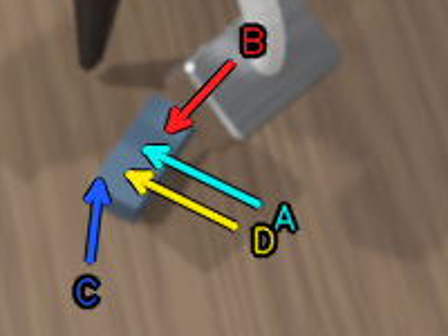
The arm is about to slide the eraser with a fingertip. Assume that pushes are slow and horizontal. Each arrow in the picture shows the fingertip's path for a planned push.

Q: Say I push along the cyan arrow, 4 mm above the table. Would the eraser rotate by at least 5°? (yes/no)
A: yes
